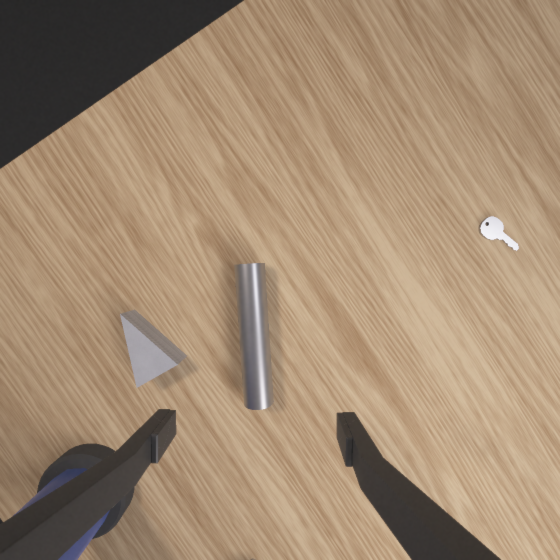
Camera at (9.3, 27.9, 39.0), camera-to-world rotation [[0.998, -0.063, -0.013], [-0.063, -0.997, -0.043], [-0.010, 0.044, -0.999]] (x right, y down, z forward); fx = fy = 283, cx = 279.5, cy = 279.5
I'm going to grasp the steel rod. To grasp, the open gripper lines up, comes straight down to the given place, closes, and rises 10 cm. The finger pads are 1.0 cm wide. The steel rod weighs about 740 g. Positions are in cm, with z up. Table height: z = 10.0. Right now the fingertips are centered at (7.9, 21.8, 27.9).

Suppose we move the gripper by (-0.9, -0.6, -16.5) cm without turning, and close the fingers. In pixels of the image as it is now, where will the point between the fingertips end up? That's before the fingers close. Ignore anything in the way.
(263, 337)

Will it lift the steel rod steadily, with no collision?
Yes
